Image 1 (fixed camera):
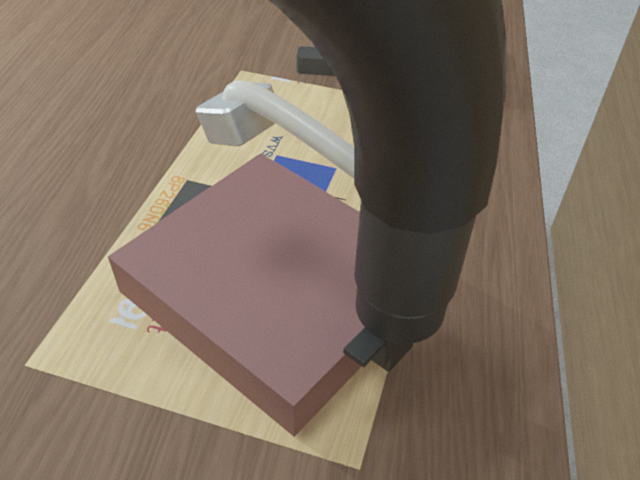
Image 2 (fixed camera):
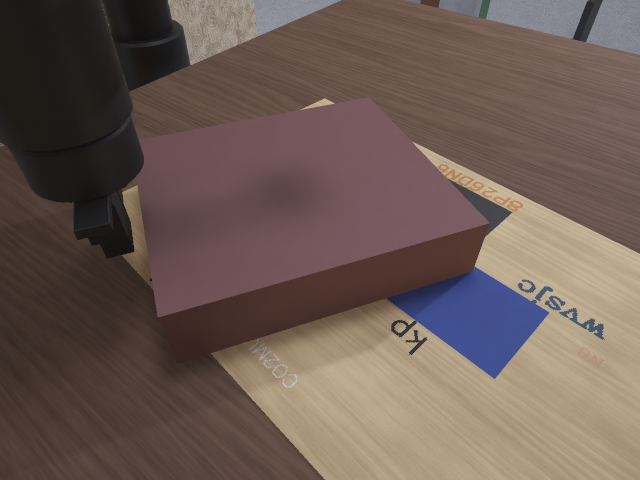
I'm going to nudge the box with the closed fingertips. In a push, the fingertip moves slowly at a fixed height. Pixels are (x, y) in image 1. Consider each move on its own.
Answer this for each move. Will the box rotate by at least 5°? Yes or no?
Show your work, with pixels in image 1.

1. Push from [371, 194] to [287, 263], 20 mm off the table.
Center of mass: [275, 275]
Looking along the push, its line passes 1 mm right of the center of mass.
That leaves almost no lever to turn it.
Answer: No

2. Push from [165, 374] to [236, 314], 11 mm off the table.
Center of mass: [275, 275]
Looking along the push, its line passes 1 mm left of the center of mass.
That leaves almost no lever to turn it.
Answer: No

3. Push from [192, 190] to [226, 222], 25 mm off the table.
Center of mass: [275, 275]
Looking along the push, its line passes 2 mm left of the center of mass.
That leaves almost no lever to turn it.
Answer: No

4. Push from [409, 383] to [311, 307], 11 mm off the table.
Center of mass: [275, 275]
Looking along the push, its line passes 3 mm right of the center of mass.
That leaves almost no lever to turn it.
Answer: No

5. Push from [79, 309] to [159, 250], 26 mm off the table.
Center of mass: [275, 275]
Looking along the push, its line passes 81 mm left of the center of mass.
Pushing on the left turns it clockwise.
Answer: Yes

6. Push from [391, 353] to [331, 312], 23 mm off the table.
Center of mass: [275, 275]
The line of the push goes through the center of mass.
That leaves almost no lever to turn it.
Answer: No

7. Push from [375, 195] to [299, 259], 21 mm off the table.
Center of mass: [275, 275]
Looking along the push, its line passes 4 mm left of the center of mass.
That leaves almost no lever to turn it.
Answer: No

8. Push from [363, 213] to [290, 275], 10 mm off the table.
Center of mass: [275, 275]
Looking along the push, its line passes 2 mm left of the center of mass.
That leaves almost no lever to turn it.
Answer: No
